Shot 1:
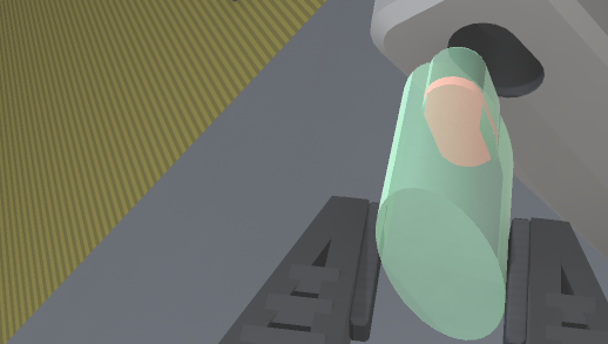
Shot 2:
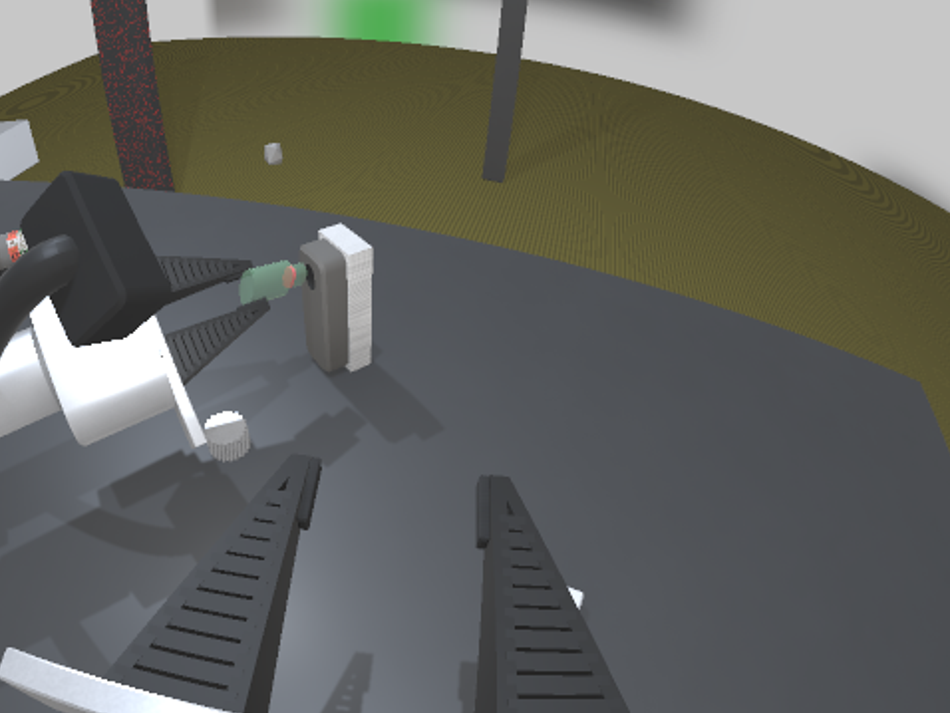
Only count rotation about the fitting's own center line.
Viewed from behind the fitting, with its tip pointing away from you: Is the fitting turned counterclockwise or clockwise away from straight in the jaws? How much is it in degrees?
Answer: 23° counterclockwise
